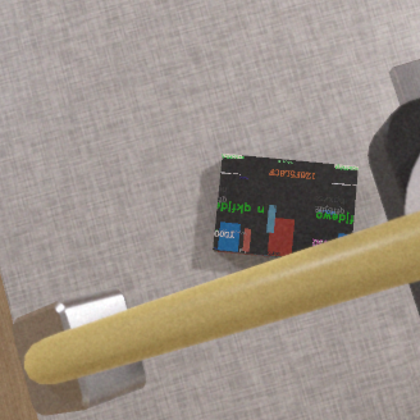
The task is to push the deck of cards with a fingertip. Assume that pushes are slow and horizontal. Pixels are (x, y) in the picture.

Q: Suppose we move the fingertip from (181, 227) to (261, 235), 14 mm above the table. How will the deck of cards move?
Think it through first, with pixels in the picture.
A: In the picture, it goes mostly right.
The center of mass is at (285, 209).
The push's line passes below the center of mass.
Pushing right, below the center of mass, turns it counterclockwise.
Answer: It slides, and turns counterclockwise by about 25° (seen from above).
